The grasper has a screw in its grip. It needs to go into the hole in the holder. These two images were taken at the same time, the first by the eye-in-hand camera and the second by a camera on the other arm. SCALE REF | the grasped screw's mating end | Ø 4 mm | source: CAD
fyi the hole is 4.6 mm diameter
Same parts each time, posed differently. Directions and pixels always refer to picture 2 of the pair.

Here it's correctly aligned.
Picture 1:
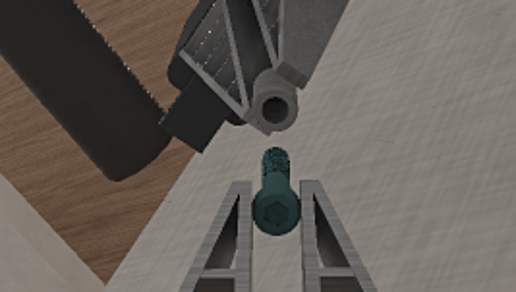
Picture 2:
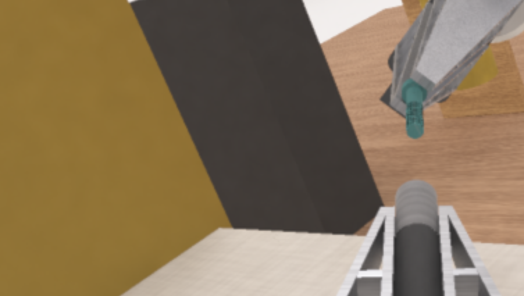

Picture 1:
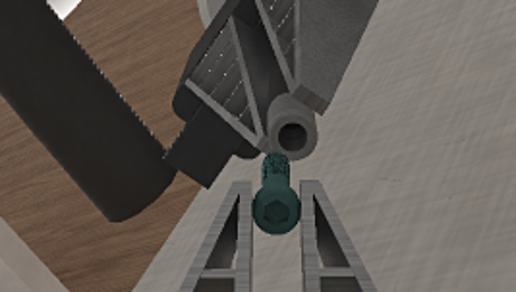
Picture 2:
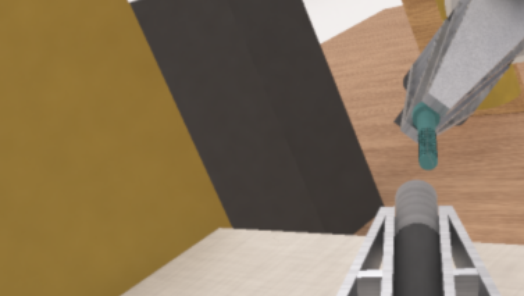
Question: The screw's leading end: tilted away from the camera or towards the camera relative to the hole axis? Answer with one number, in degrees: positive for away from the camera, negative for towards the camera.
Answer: 0

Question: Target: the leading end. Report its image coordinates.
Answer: [428, 162]

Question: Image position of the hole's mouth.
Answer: [416, 196]

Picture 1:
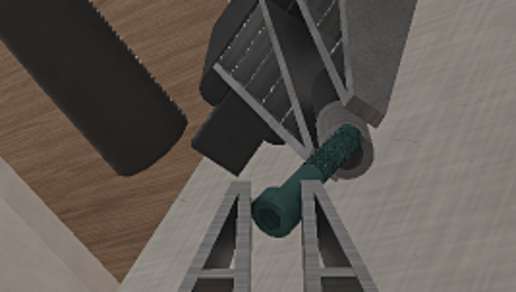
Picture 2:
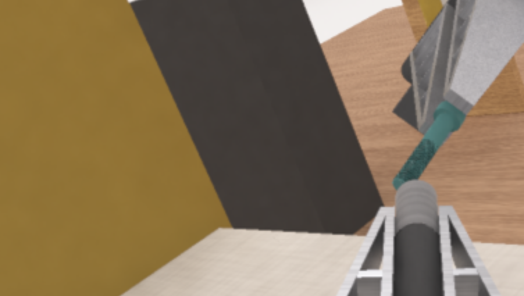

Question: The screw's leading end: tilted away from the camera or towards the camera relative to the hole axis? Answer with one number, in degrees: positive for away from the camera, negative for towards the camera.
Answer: 20

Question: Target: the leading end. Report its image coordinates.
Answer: [400, 186]

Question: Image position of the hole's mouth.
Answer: [416, 196]

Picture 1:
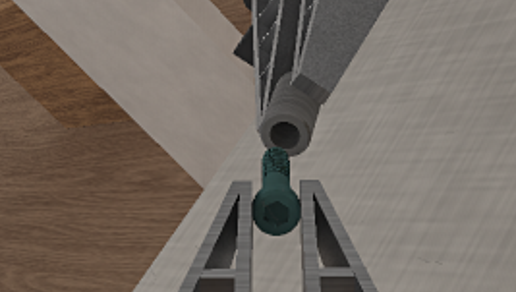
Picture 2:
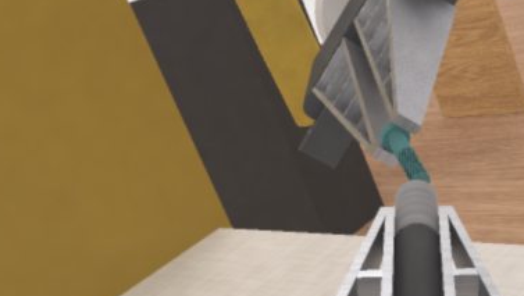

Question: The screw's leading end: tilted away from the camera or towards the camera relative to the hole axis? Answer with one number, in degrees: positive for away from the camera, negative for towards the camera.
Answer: -2

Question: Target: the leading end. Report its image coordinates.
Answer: [421, 181]

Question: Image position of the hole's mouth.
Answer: [416, 196]

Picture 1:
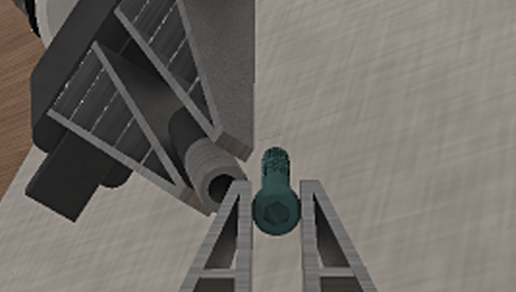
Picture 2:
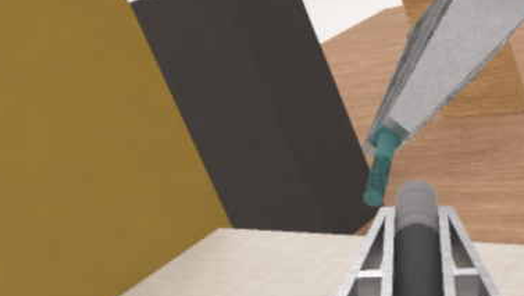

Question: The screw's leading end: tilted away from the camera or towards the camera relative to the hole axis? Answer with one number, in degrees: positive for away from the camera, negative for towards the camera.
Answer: 10

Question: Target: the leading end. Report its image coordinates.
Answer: [373, 199]

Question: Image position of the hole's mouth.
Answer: [416, 196]
